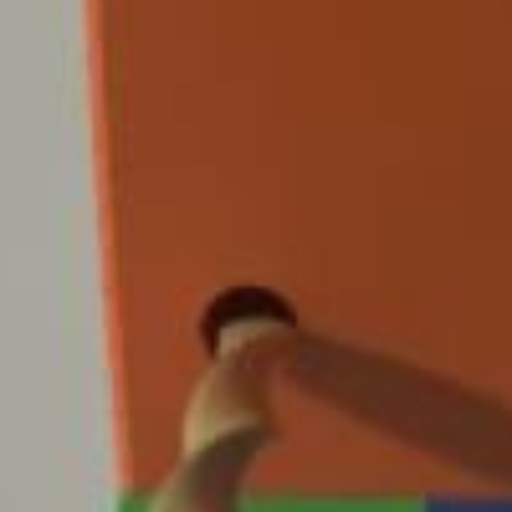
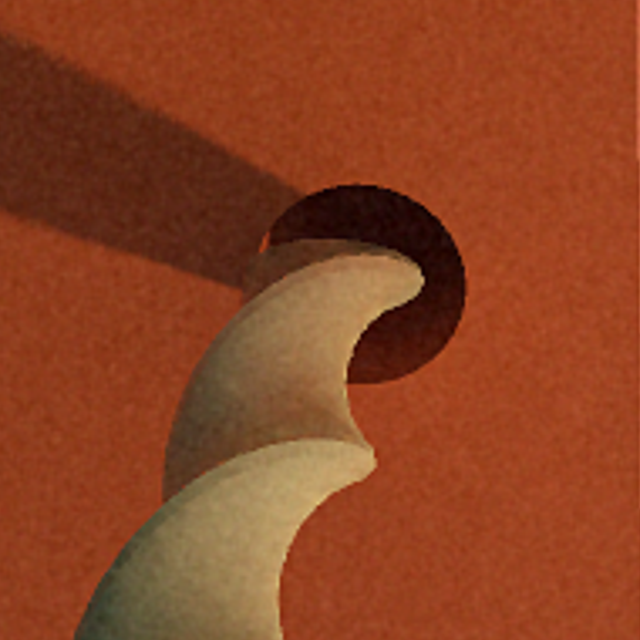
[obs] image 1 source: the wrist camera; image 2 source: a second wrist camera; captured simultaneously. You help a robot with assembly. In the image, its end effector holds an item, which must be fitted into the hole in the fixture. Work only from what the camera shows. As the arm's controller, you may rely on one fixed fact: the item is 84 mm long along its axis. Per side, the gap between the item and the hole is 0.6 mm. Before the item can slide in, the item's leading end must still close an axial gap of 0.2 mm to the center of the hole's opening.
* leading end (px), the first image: [262, 338]
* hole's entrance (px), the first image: [250, 332]
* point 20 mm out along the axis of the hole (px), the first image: [217, 432]
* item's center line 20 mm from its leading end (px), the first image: [230, 438]
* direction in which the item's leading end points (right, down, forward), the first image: [0.00, -0.29, 0.96]
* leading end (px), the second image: [334, 276]
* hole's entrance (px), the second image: [360, 285]
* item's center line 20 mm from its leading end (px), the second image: [264, 470]
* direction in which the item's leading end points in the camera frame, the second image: [0.00, -0.27, 0.96]
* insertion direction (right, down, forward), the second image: [0.00, -0.27, 0.96]
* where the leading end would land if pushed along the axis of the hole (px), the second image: [334, 275]
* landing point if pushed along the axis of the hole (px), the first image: [262, 337]
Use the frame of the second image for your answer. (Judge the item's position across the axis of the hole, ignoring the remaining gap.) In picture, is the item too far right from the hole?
No
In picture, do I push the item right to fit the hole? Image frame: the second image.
Yes
